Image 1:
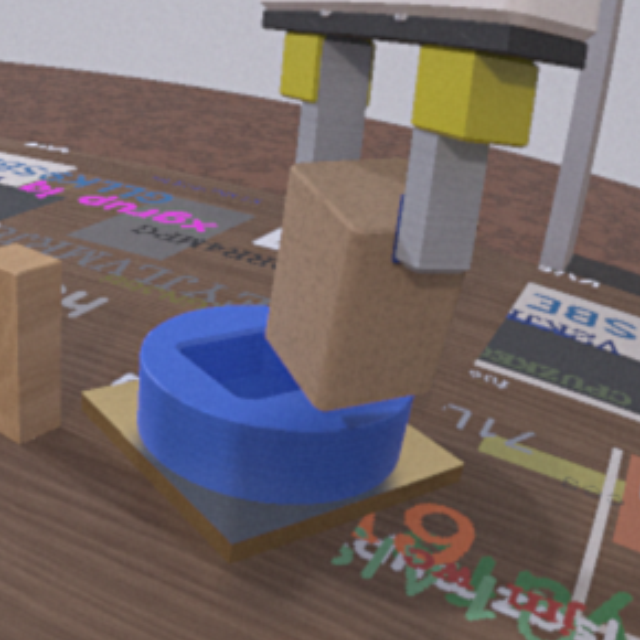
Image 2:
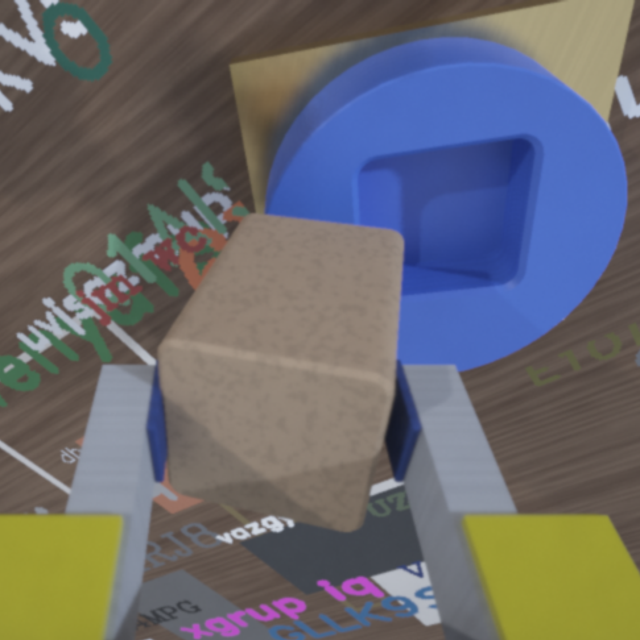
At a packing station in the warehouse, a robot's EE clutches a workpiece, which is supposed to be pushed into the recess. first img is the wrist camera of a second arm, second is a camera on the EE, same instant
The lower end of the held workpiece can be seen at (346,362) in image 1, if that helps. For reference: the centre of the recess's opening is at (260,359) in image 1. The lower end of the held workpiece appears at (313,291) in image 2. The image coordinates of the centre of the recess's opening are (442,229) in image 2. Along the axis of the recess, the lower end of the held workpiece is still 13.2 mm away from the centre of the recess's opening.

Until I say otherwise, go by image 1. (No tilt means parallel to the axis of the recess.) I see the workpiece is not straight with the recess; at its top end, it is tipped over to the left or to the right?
It is tipped to the right.
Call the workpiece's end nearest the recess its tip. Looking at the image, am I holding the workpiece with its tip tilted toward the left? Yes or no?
Yes
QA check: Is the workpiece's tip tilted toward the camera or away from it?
The tip is tilted 10.8° away from the camera.
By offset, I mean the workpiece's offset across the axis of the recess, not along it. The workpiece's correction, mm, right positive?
-25.7 mm
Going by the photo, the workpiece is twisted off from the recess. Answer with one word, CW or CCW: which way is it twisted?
CW
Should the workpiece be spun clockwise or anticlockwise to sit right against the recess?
anticlockwise
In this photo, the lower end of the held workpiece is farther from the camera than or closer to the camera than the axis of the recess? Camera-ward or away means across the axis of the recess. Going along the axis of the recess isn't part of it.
closer
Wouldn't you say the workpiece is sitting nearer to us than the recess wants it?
Yes
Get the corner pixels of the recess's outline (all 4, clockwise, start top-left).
(174,344), (273,326), (348,375), (245,399)
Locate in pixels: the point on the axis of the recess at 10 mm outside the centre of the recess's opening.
(264,330)
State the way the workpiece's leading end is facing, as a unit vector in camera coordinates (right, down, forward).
[-0.06, 0.73, 0.68]
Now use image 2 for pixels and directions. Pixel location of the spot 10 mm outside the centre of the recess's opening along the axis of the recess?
(450,249)
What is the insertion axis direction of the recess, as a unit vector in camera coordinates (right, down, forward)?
[0.09, -0.65, 0.76]
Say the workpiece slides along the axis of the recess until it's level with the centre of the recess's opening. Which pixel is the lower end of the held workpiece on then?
(312,263)
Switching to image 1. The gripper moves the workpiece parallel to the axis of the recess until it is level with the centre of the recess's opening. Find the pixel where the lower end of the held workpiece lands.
(339,403)
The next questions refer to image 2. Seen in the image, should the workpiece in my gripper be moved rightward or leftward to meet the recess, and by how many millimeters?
Rightward, 33.0 mm
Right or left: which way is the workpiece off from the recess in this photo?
It's off to the left.
